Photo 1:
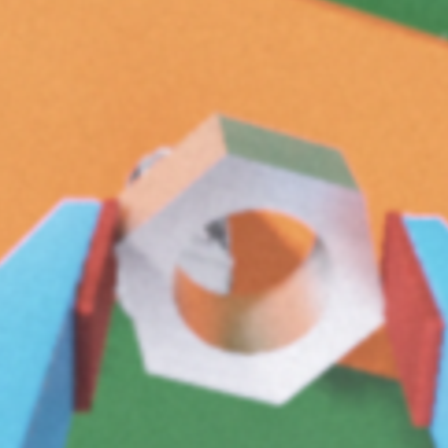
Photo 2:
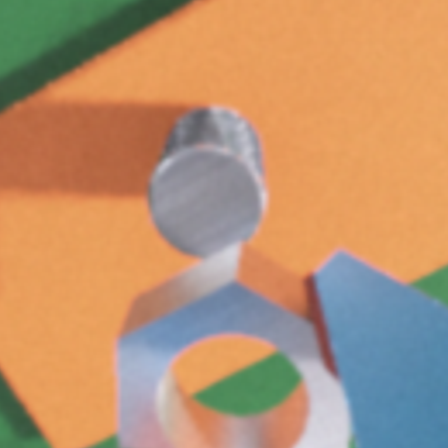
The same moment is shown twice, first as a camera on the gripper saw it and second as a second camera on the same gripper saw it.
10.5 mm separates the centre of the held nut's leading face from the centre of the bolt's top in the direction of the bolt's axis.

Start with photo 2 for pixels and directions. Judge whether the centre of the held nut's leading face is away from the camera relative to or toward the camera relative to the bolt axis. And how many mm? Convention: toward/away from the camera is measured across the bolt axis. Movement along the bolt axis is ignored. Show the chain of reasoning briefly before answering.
Photo 2: leading end at (239, 354), bolt at (206, 204)
Photo 1: leading end at (242, 229), bolt at (172, 282)
Let g be the gap along the axis, d the offset away from photo 2's camera, and s the offset to the right in photo 2
s ≈ 4.1 mm
In photo 2 it looks 13.2 mm out along the axis: 0.26 g + 0.96 d - 0.08 s = 13.2
In photo 1 it looks -4.7 mm out along the axis: 0.44 g - 0.59 d - 0.68 s = -4.7
Solving: g = 10.7 mm, d = 11.2 mm
Answer: Away, 11.2 mm

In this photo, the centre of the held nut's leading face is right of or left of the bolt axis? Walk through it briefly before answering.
Leading end at (239, 354), bolt at (206, 204)
Gap along the axis ≈ 10.5 mm
Pushed straight on, it lands at (239, 314)
Its miss has a component of 41.0 px right
Scale that way ≈ 10.05 px/mm
Offset = 41.0 / 10.05 = 4.1 mm
Answer: Right

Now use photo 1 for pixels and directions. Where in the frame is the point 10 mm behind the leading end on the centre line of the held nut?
(253, 282)

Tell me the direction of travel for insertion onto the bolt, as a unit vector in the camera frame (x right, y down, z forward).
[-0.05, -0.30, 0.95]

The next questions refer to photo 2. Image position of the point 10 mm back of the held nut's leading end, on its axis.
(233, 405)

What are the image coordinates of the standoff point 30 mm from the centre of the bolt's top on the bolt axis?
(190, 312)

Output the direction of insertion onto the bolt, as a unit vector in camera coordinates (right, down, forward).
[0.00, -0.31, 0.95]

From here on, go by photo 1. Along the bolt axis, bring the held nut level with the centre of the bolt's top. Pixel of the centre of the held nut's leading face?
(237, 185)
